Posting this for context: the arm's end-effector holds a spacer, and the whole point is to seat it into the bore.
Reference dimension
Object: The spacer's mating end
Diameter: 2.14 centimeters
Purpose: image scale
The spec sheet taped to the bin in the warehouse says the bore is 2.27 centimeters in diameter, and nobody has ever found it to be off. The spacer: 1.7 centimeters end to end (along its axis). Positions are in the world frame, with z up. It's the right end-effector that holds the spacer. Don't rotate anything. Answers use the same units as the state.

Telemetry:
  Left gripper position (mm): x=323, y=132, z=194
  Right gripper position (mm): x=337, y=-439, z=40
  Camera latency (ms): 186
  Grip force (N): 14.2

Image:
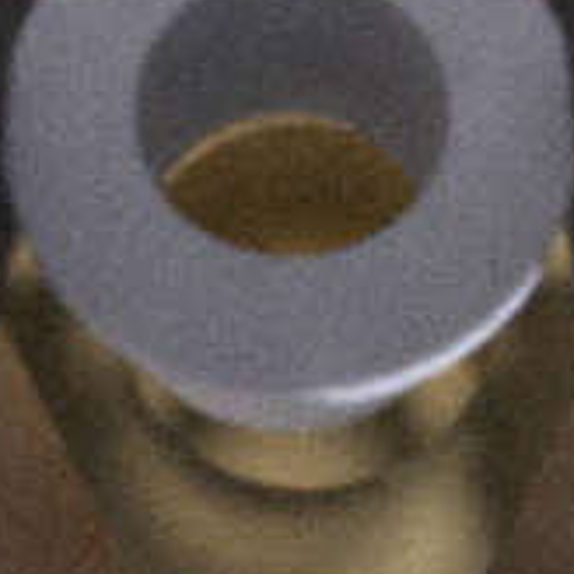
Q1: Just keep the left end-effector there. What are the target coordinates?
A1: x=323, y=132, z=194
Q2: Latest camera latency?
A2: 186 ms
